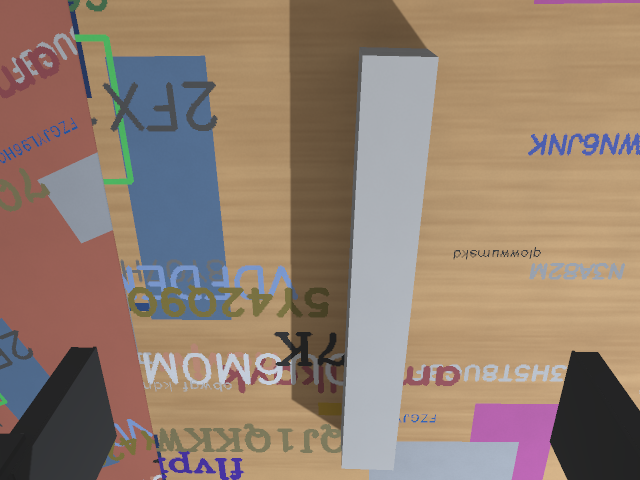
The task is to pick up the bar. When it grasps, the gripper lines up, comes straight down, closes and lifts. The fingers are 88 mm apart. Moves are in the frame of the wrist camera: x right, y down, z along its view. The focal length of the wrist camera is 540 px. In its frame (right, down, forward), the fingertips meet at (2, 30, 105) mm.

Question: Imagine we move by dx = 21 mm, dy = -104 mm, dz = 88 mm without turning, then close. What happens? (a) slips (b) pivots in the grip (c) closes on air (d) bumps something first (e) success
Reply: e

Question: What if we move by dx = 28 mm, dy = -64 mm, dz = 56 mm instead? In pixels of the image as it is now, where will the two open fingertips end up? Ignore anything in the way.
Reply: (273, 125) and (569, 125)

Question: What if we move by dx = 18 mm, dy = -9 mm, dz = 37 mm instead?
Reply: (231, 319) and (567, 322)

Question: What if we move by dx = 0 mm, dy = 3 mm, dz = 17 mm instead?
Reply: (136, 386) and (526, 391)
